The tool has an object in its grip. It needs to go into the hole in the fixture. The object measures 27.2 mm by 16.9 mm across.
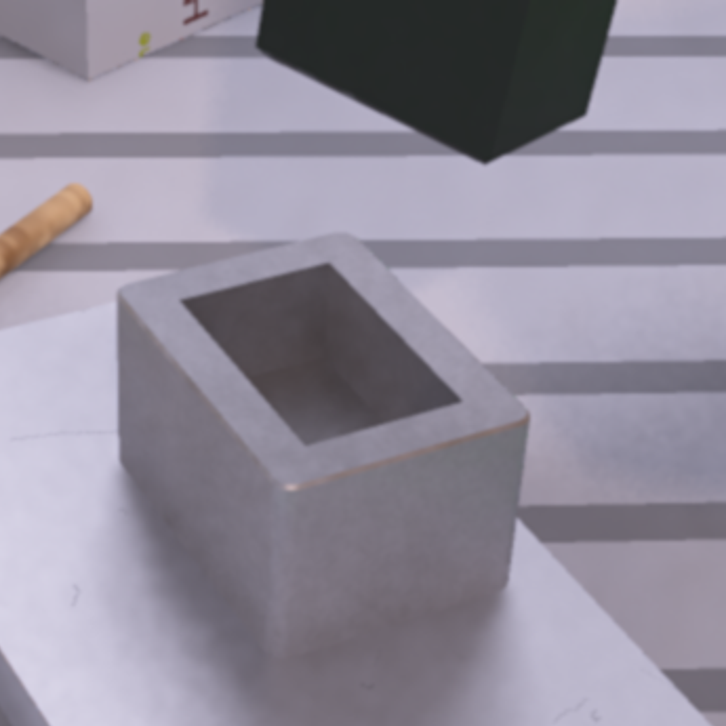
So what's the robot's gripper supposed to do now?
Swing the object's top 7.4° left and 3.7° toward the camera, pivoting on its tip. Twist it 24.6° clockwise, as seen from its top. Shift the object 8.1 mm left and 3.3 mm toward the camera. Then push it straight in.

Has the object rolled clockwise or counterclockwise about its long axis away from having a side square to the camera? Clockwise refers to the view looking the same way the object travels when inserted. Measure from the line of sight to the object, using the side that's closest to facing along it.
clockwise
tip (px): (419, 90)
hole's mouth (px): (317, 349)
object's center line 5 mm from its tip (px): (430, 40)
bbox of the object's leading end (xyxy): [267, 21, 570, 165]
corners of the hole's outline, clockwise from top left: (178, 300), (329, 262), (463, 401), (305, 446)
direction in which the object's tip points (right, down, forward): [-0.17, 0.75, 0.64]
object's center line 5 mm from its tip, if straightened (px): (423, 41)
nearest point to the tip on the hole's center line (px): (331, 101)
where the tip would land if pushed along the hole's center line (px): (398, 336)
